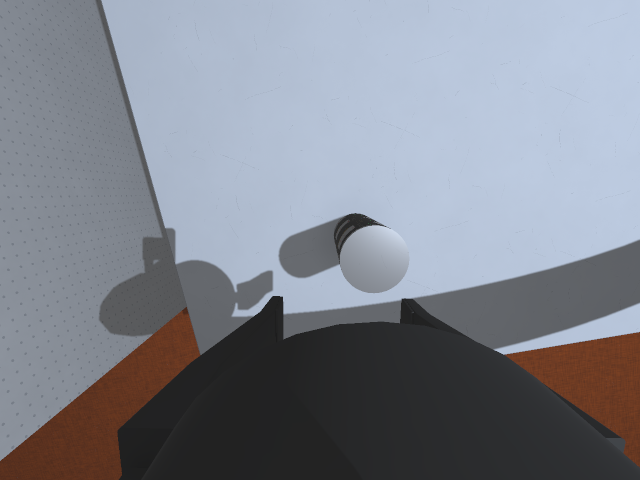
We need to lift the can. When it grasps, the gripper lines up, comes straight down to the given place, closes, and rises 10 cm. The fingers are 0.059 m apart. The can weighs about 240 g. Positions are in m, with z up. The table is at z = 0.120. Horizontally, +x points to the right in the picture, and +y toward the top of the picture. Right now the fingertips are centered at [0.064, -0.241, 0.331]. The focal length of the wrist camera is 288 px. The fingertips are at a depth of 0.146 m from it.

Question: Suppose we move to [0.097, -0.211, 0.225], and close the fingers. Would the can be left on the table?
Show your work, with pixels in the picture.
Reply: Open fingertips: [338, 231] and [407, 232]
Their height above the table: 0.105 m
Way in: clear.
The fingers overlap it by 0.029 m from their tips.
Width at the pads: 0.051 m
Once gripped, the pads press on it about 15° from head-on.
Weight: about 240 g
Center of mass: [362, 244], 0.018 m horizontally from the middle of where it's gripped
The pads can hold that.
Answer: No

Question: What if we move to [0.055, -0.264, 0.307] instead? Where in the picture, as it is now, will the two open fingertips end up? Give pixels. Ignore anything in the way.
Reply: [273, 337] and [371, 338]

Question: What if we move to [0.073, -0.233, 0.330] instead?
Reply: [300, 301] and [417, 303]
